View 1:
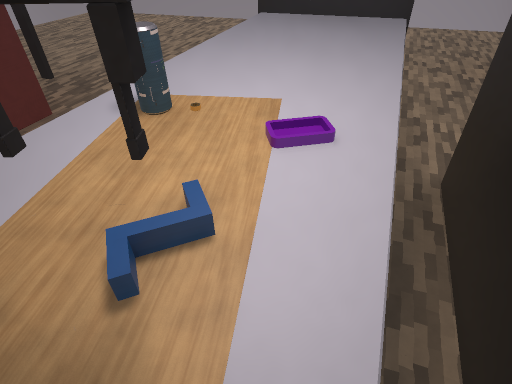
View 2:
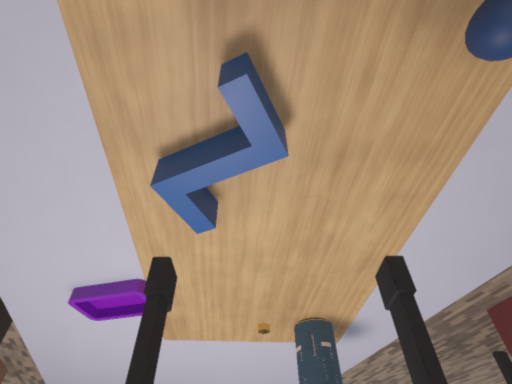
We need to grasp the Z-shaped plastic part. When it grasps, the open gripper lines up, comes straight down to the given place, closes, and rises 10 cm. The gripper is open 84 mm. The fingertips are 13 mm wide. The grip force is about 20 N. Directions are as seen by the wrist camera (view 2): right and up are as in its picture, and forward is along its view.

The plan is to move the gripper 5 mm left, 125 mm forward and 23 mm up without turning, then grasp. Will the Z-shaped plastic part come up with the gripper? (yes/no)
no

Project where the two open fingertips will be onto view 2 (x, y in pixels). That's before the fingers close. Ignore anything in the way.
(207, 201) and (313, 200)
